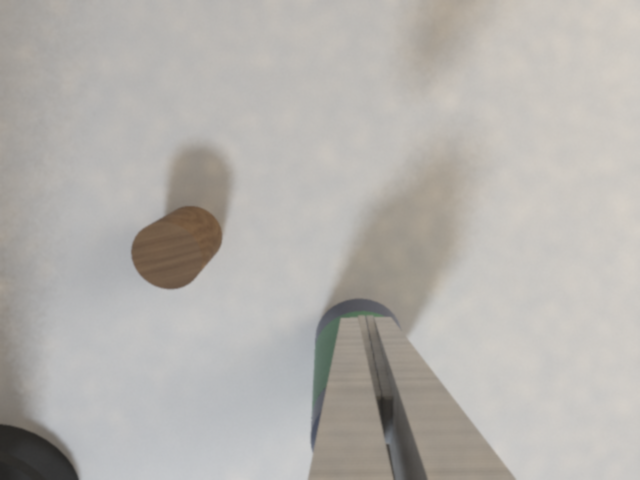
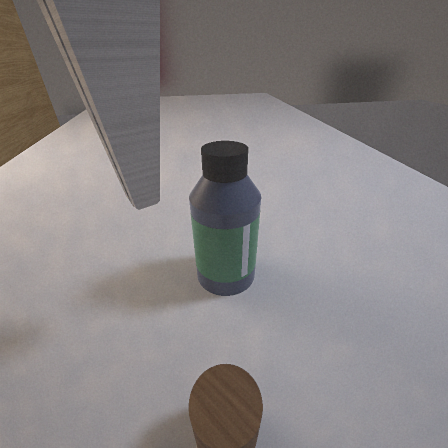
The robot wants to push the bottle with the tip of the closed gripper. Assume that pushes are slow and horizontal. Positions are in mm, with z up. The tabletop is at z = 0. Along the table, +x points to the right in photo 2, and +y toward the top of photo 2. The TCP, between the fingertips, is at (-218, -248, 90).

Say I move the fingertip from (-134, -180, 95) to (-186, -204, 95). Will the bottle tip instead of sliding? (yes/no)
yes
